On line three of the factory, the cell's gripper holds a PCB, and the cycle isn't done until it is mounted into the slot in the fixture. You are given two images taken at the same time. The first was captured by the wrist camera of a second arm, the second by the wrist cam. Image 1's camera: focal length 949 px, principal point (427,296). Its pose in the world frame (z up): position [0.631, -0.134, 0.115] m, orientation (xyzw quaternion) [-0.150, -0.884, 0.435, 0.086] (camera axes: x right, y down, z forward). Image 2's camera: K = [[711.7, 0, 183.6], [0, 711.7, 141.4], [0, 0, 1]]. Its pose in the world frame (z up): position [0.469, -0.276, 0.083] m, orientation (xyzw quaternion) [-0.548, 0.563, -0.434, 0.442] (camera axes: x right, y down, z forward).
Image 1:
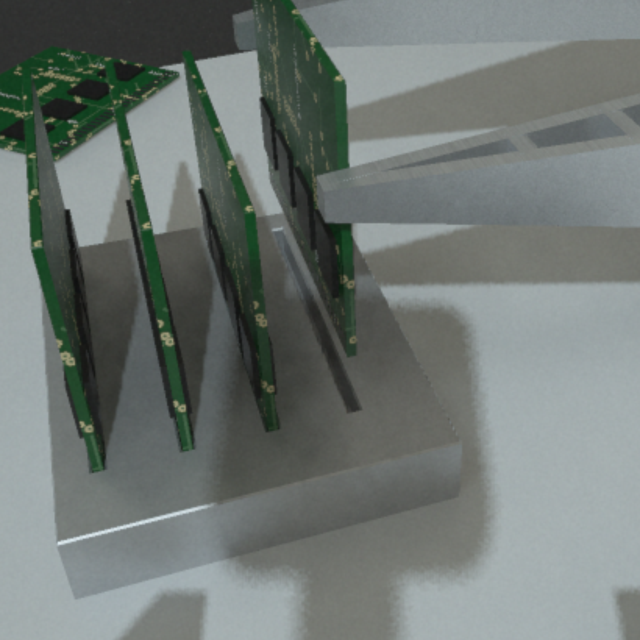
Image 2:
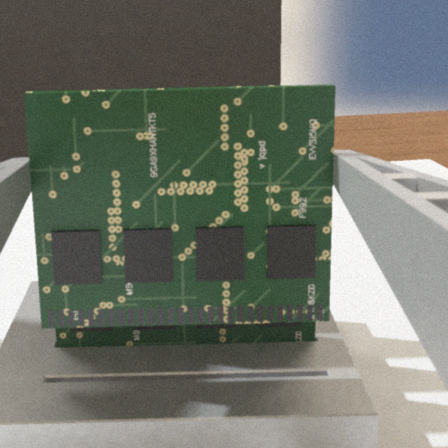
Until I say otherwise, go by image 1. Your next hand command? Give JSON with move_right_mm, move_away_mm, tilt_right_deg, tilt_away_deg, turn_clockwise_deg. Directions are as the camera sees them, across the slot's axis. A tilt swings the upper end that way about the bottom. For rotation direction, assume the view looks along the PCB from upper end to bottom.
{"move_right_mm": 0.0, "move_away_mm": 0.0, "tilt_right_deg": 0, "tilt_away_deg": 0, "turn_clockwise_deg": 0}
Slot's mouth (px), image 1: (311,308)
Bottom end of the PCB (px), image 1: (308,259)
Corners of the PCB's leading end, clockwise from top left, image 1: (270,184), (278,183), (355,353), (345,355)
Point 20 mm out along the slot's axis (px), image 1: (305,221)
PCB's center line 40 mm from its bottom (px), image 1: (292,53)
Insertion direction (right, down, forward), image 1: [-0.02, 0.79, 0.61]
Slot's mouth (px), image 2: (186,375)
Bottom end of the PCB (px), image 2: (185,323)
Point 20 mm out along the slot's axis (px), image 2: (184,285)
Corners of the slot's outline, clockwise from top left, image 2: (48,376), (324,369), (326,374), (46,381)
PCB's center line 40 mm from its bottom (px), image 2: (180,130)
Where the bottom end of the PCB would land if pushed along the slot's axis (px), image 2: (186,375)
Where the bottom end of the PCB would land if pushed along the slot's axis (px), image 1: (311,308)
